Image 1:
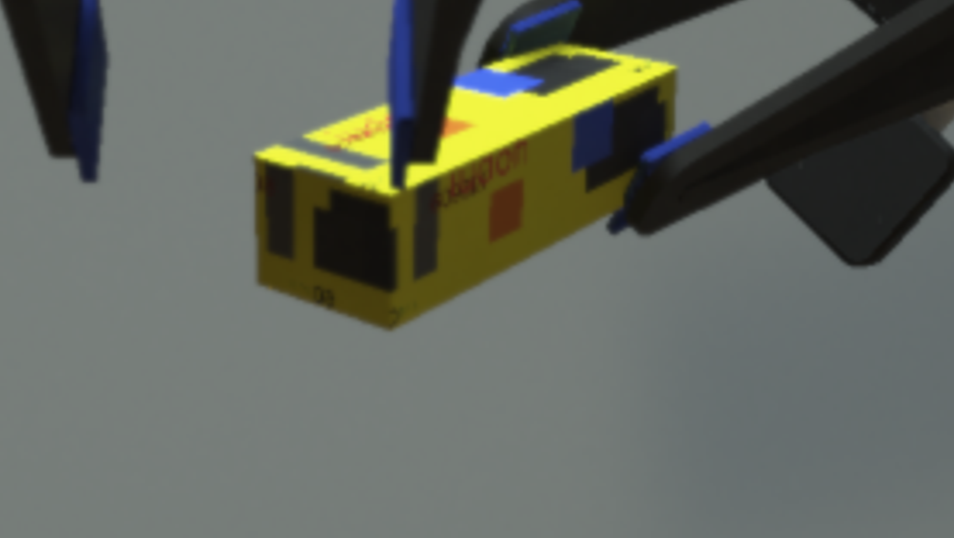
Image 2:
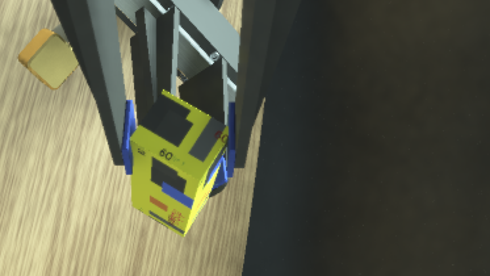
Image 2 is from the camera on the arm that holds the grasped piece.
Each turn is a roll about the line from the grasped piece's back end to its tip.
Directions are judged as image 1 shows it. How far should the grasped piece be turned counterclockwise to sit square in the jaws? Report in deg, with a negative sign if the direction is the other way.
-29
